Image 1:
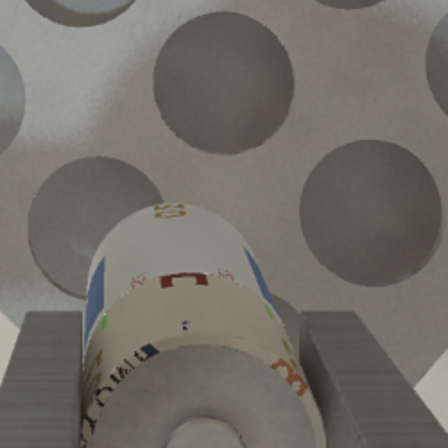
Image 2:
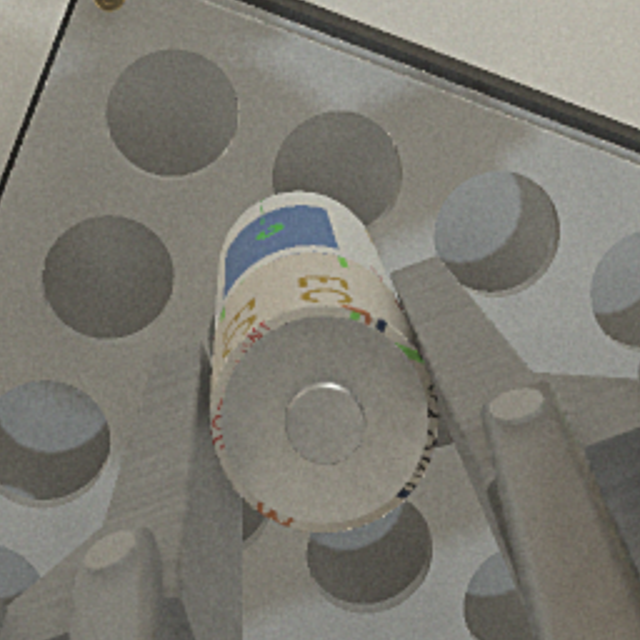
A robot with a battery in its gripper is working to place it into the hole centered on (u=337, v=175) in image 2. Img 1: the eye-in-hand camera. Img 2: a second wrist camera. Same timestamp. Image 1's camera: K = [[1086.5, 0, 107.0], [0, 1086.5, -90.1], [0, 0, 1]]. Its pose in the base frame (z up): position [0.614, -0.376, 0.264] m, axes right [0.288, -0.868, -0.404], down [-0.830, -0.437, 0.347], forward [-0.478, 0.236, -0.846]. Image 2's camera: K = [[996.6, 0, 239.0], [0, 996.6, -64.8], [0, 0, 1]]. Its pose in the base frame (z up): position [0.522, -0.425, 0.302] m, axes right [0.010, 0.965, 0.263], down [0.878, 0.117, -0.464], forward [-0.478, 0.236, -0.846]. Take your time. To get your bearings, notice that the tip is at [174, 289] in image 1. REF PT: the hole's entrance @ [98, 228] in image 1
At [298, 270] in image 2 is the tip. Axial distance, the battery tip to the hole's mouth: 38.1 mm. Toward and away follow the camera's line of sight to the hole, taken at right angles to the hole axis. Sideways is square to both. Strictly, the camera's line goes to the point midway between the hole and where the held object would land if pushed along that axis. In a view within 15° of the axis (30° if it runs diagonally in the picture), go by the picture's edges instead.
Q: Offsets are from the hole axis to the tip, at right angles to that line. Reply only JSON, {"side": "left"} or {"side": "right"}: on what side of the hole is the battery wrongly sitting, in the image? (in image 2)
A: {"side": "left"}

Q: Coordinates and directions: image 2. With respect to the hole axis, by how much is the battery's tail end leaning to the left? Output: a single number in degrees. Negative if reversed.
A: 2.6

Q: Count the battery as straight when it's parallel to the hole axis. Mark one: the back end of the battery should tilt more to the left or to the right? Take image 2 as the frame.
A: right

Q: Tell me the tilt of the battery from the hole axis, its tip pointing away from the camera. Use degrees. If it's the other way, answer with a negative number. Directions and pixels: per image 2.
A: 4.8

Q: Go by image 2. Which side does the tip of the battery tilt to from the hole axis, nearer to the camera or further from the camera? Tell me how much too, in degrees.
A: further, 4.8°

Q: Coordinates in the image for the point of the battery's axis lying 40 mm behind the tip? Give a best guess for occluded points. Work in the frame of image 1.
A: [195, 413]

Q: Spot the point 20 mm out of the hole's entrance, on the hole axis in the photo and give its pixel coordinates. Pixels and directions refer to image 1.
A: [90, 254]

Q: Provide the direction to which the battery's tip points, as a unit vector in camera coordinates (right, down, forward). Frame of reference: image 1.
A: [0.00, 0.00, 1.00]

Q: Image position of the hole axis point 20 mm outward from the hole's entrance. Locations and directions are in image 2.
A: [356, 208]

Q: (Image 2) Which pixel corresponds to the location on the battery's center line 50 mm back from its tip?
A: [324, 419]

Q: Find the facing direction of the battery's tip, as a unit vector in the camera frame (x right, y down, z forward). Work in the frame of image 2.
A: [0.00, 0.00, 1.00]

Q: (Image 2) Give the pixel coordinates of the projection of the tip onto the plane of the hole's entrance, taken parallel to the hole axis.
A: [272, 196]

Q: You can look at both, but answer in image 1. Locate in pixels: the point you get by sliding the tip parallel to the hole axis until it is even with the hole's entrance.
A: [172, 233]

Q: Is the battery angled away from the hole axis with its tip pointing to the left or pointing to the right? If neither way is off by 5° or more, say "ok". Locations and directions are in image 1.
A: ok
